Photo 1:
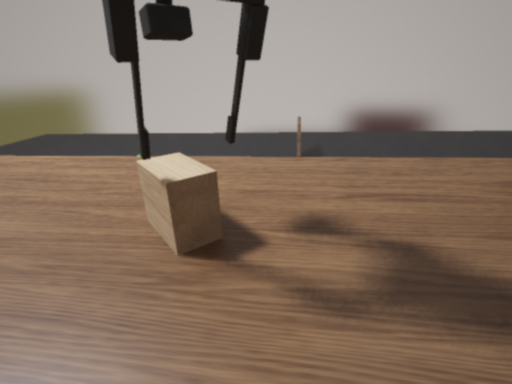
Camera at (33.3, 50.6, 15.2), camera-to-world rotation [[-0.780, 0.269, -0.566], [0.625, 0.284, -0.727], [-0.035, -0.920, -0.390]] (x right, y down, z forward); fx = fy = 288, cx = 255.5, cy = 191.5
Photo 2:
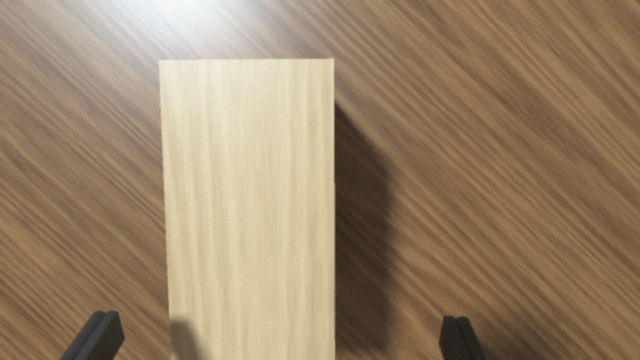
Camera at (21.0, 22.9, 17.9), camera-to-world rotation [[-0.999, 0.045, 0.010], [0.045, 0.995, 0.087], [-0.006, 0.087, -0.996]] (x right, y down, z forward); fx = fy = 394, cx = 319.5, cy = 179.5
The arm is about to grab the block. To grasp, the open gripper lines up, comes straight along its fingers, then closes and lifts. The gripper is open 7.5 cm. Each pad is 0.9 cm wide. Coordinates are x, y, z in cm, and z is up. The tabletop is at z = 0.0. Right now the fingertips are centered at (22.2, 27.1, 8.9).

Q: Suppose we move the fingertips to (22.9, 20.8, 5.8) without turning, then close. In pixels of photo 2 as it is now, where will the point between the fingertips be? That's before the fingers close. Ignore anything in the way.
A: (257, 78)

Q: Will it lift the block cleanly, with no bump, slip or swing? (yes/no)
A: yes
